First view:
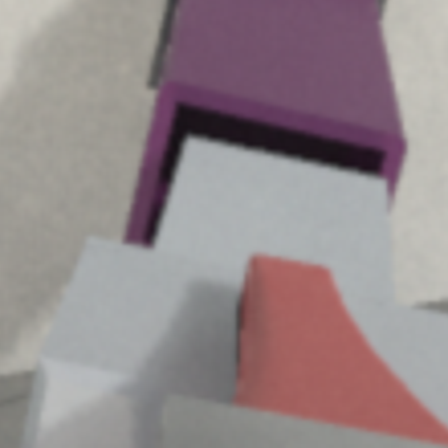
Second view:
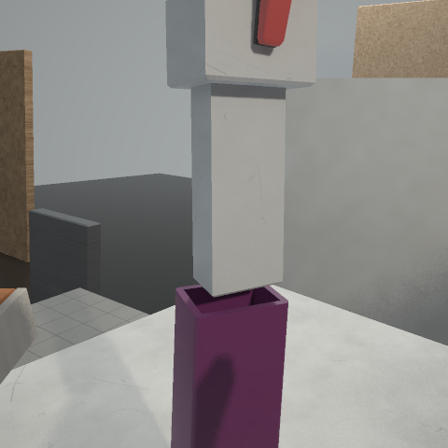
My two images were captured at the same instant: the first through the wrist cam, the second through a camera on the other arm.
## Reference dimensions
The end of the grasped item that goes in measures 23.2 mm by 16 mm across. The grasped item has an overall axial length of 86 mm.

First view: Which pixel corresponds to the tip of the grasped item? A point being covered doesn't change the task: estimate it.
(273, 221)

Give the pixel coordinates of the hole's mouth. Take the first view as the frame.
(263, 196)

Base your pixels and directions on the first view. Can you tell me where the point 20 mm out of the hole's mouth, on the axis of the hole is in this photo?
(261, 261)

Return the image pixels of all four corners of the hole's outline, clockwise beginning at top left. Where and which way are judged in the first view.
(176, 100), (387, 150), (348, 290), (141, 241)

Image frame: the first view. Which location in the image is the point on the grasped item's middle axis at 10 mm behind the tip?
(269, 250)

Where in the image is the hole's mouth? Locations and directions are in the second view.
(231, 294)

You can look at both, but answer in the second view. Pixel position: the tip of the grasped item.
(237, 281)

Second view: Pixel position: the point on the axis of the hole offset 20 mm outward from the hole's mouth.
(234, 232)

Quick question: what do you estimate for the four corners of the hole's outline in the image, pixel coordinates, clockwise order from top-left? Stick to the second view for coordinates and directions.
(183, 289), (255, 279), (280, 300), (201, 314)

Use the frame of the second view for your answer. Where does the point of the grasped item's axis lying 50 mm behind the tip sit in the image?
(237, 119)

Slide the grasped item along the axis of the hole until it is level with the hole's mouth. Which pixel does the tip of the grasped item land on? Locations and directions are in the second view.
(237, 295)

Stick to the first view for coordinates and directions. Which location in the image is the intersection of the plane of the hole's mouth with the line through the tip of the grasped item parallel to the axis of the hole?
(273, 207)

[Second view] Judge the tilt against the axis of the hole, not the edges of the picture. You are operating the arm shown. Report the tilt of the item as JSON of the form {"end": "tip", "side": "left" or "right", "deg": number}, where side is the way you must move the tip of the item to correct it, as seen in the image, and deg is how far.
{"end": "tip", "side": "left", "deg": 3}

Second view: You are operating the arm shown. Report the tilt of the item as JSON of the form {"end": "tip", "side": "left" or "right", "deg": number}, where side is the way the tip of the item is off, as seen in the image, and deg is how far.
{"end": "tip", "side": "right", "deg": 3}

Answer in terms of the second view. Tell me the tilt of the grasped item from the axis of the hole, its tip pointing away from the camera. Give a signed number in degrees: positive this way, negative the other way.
0

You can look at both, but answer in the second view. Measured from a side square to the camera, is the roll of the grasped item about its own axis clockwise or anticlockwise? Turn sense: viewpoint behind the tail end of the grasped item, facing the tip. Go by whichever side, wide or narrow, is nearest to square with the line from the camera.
Anticlockwise

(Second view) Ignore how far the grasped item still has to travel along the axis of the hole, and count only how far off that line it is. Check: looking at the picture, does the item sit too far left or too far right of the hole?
Too far right

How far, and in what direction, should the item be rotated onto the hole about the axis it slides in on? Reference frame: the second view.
2 degrees clockwise
